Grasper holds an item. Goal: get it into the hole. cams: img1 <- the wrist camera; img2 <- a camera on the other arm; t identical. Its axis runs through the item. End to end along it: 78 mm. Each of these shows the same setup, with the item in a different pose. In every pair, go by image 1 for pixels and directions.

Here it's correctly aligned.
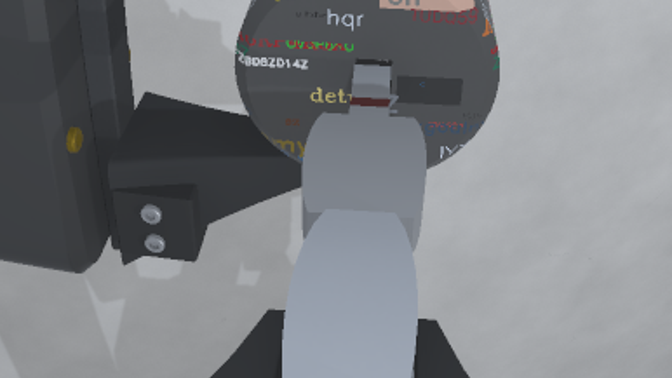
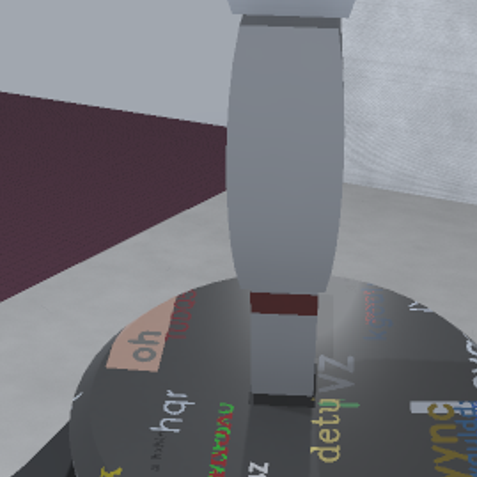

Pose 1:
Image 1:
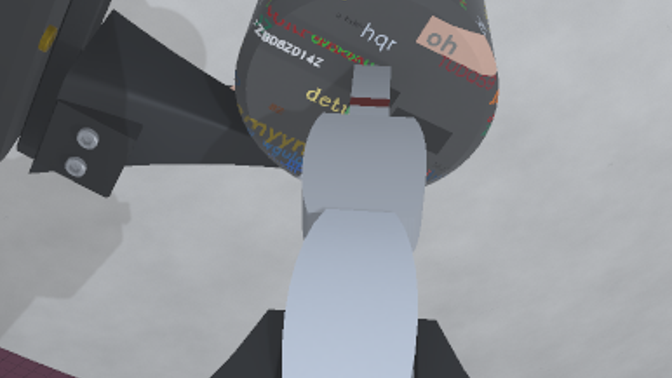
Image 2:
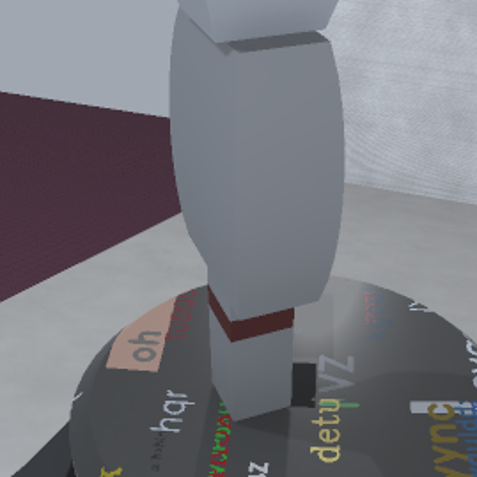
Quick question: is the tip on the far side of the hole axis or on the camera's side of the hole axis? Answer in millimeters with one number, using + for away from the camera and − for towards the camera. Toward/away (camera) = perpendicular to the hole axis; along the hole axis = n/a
-3.8
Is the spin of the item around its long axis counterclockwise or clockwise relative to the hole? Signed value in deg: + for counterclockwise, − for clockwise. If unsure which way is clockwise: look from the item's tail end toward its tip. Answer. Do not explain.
+26.0
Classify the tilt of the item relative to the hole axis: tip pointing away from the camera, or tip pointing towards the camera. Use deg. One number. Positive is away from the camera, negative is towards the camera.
0.0
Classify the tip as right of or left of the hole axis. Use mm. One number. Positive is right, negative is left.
-0.6
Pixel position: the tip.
[372, 80]
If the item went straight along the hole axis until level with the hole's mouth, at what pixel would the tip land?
[372, 79]
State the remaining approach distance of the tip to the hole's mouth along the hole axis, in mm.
0.2 mm

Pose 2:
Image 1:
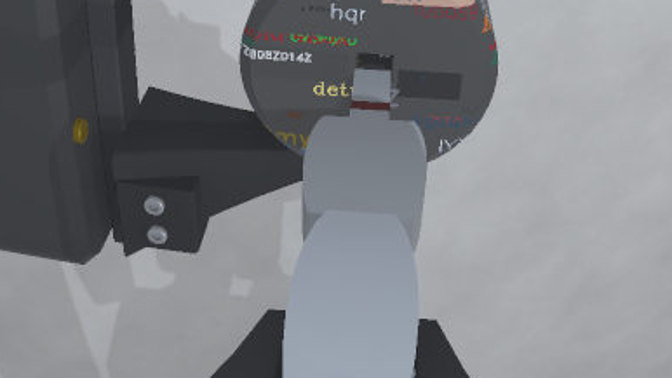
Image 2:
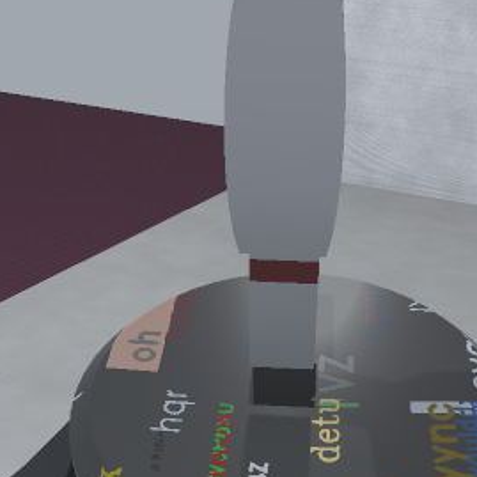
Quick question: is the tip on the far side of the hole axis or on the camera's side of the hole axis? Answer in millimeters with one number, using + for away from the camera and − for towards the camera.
-0.1
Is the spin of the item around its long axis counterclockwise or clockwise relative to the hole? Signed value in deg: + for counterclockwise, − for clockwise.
0.0
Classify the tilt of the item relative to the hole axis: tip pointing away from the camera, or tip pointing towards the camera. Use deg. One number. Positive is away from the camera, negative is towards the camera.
+0.1
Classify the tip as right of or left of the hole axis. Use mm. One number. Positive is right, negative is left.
-0.2
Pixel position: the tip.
[372, 84]
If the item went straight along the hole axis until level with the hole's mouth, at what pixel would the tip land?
[373, 70]
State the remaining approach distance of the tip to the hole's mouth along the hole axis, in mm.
5.0 mm

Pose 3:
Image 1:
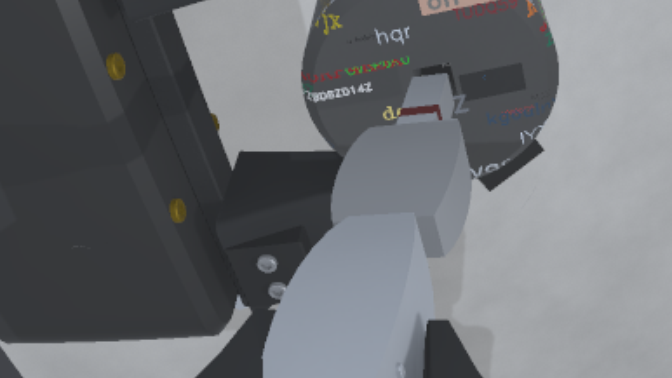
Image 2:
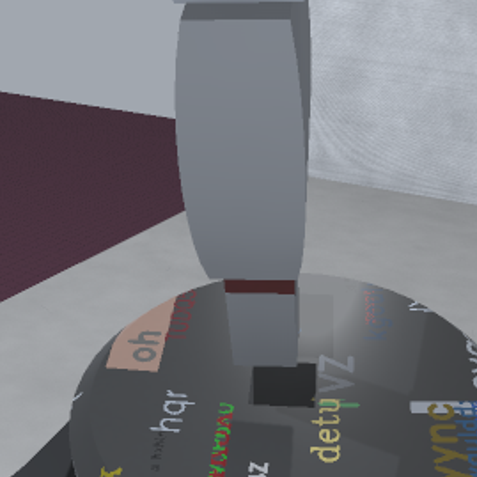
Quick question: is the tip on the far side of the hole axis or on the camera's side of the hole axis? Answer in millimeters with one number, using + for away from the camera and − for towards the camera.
-1.7
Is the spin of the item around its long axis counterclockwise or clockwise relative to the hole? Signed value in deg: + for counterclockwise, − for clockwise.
+0.1
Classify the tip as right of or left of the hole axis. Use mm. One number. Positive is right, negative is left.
-0.3
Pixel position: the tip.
[433, 89]
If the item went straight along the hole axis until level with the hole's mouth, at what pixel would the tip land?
[433, 74]
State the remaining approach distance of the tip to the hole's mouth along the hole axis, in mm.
5.4 mm
